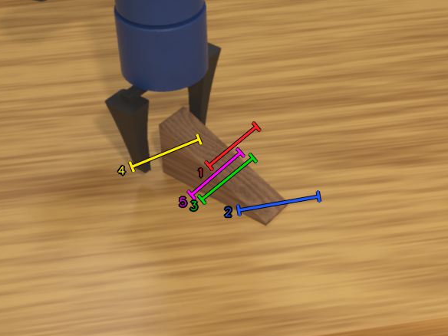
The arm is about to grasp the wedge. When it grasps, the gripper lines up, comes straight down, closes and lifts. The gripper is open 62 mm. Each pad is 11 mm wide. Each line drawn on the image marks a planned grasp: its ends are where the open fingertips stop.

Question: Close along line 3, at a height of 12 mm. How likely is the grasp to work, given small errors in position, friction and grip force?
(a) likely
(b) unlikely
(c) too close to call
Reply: a
